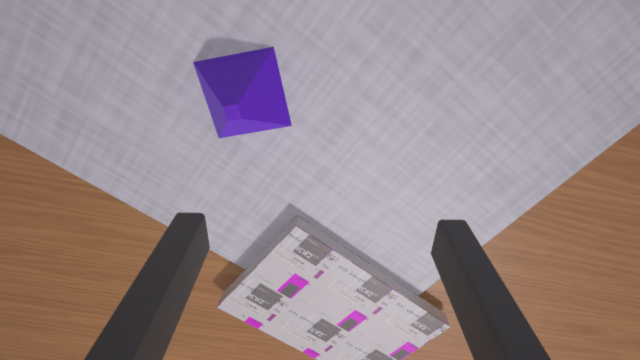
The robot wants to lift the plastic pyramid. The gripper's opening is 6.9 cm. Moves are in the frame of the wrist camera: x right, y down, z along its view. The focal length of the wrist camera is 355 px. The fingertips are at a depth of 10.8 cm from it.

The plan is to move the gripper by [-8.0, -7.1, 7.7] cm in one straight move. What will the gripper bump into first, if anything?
The plastic pyramid
